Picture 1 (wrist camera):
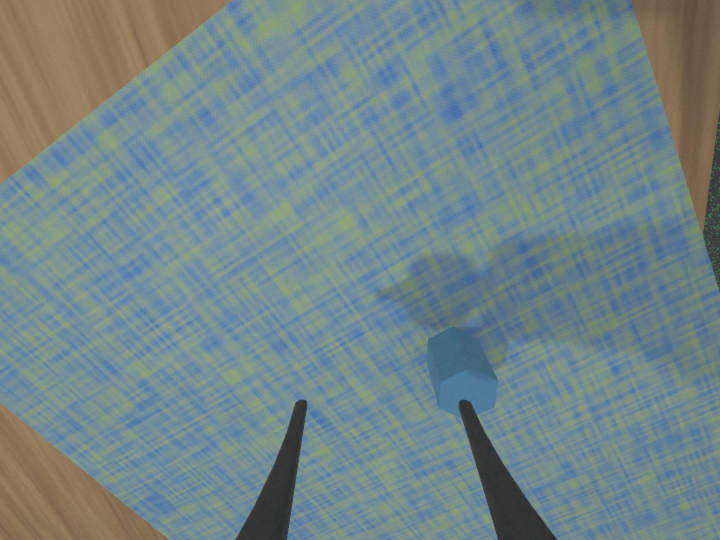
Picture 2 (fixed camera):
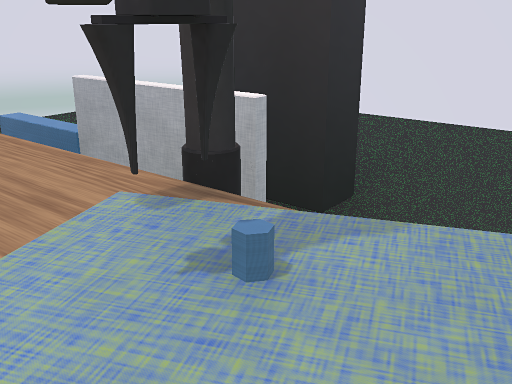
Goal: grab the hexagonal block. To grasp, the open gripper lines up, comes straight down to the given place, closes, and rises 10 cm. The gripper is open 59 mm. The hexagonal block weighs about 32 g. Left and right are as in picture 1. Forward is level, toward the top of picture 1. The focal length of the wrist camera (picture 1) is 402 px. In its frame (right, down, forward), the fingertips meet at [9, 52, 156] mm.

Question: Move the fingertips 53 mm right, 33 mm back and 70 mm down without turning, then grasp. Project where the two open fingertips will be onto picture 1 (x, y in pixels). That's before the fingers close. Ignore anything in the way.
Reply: [414, 364] and [515, 364]

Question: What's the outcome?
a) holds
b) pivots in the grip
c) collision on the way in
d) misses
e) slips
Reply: a

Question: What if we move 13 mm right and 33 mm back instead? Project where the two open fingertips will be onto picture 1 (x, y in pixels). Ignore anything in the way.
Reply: [342, 465] and [482, 465]

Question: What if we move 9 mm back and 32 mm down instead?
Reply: [316, 373] and [441, 373]

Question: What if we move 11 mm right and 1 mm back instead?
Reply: [334, 406] and [485, 406]

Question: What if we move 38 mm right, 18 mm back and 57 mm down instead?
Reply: [391, 357] and [501, 357]
